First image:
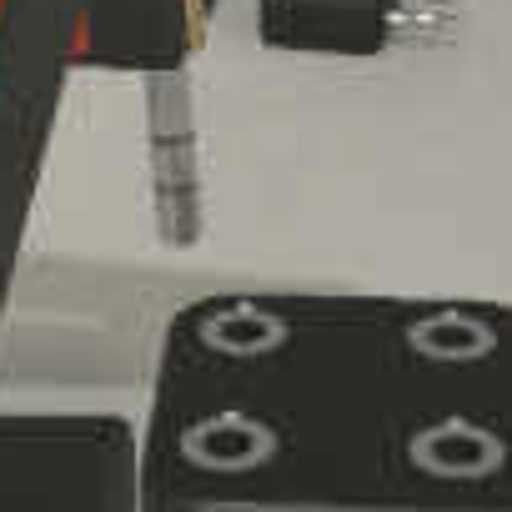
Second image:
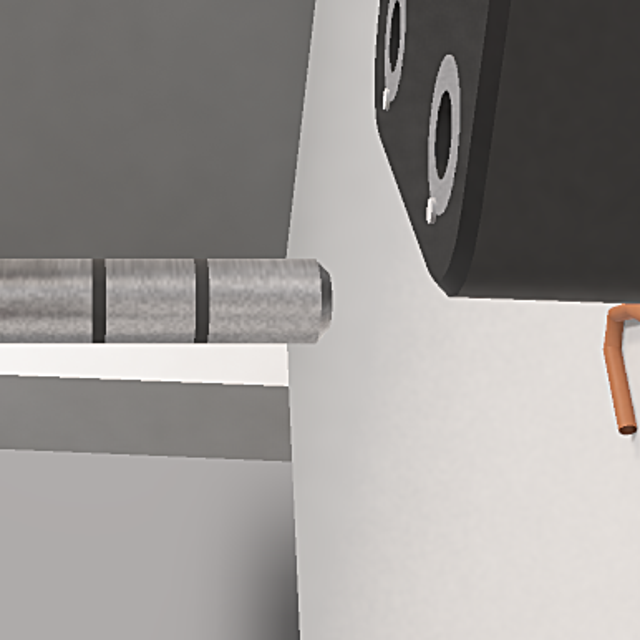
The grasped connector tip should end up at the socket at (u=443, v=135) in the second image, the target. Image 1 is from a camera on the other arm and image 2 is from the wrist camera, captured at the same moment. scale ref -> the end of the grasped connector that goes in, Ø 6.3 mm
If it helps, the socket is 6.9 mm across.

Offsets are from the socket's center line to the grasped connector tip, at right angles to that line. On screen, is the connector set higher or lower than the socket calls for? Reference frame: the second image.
lower

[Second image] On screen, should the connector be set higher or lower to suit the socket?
higher

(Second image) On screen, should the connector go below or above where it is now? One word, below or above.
above

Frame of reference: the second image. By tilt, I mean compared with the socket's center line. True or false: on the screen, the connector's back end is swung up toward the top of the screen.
False

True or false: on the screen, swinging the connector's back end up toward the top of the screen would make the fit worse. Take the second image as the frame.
False

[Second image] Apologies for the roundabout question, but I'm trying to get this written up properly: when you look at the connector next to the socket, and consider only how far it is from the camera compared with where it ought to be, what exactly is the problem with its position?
It's too close to the camera

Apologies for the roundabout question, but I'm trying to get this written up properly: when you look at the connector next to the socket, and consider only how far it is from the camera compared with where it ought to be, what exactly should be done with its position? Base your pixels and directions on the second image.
Move it farther from the camera

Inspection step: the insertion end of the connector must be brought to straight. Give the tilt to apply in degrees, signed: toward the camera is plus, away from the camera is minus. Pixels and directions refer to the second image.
3°

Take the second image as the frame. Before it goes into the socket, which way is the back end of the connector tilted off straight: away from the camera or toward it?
The back end is tilted 3° toward the camera.
